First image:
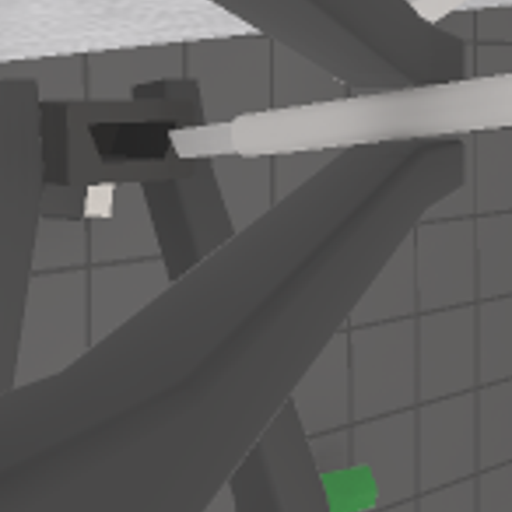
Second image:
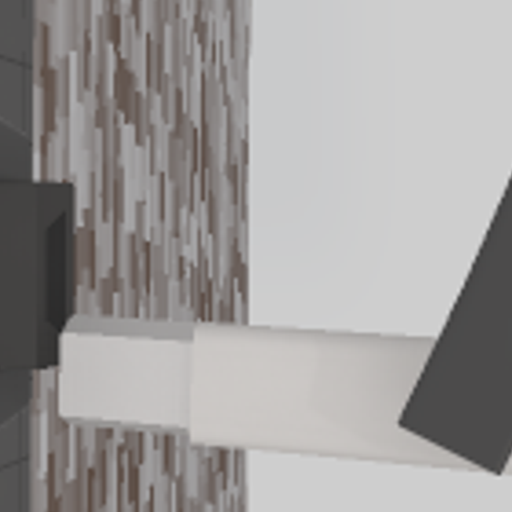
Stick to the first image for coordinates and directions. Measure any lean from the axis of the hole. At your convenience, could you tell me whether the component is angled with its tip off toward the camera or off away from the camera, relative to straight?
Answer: Toward

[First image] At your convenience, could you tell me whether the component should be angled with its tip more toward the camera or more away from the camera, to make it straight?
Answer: Away

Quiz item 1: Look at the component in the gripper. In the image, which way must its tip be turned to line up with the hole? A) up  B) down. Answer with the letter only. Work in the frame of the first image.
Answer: A

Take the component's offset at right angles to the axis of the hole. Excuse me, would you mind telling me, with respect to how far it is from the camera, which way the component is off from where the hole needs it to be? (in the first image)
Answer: Too far from the camera

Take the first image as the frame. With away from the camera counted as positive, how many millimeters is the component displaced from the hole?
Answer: 12.3 mm

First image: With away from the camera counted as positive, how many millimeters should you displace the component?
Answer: -12.3 mm
